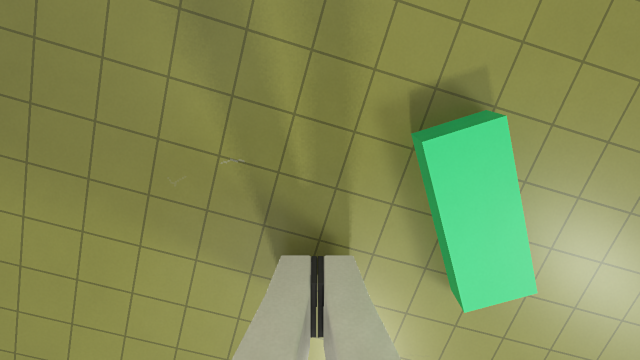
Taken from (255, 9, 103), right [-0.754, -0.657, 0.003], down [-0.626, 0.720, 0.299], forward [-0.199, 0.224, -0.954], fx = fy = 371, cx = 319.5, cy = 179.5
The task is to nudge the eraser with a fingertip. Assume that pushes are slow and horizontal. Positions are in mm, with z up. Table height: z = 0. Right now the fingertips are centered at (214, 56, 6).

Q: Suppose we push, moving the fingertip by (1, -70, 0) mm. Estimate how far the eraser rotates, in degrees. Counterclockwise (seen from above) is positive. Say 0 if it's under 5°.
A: -44
